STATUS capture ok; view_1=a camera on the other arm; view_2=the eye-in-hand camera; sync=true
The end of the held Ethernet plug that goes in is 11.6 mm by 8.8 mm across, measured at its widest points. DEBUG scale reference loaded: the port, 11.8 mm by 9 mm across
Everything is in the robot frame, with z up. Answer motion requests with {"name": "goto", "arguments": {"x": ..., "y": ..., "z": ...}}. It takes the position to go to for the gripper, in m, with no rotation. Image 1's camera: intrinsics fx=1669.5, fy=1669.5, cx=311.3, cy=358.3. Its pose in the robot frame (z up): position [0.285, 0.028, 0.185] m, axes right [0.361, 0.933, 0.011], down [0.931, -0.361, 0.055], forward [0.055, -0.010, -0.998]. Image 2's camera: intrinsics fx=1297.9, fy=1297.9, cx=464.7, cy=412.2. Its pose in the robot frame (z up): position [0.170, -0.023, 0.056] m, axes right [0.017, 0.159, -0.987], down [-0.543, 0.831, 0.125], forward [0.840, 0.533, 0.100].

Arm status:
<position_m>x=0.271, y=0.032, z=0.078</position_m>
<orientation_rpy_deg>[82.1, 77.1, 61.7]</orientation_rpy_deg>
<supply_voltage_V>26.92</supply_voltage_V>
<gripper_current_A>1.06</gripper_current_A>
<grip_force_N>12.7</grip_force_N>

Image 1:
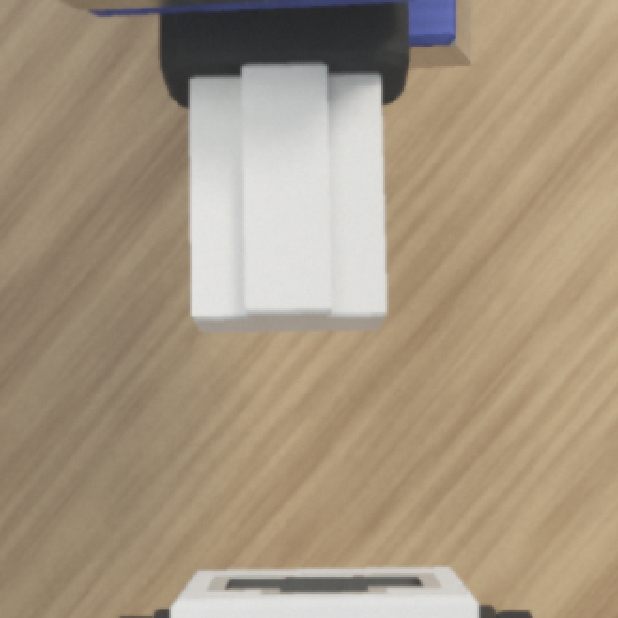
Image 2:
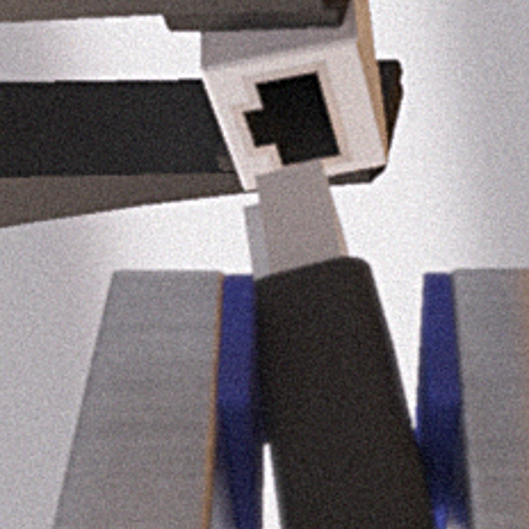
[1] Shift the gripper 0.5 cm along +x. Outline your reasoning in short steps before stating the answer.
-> Now at x=0.271, y=0.032, z=0.078
Move by x=0.005, y=0.000, z=0.000
x: 0.271 + 0.005 = 0.276
y: 0.032 + 0.000 = 0.032
z: 0.078 + 0.000 = 0.078
Final answer: {"name": "goto", "arguments": {"x": 0.276, "y": 0.032, "z": 0.078}}
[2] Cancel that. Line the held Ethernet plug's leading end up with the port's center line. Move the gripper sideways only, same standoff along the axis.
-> {"name": "goto", "arguments": {"x": 0.272, "y": 0.034, "z": 0.078}}
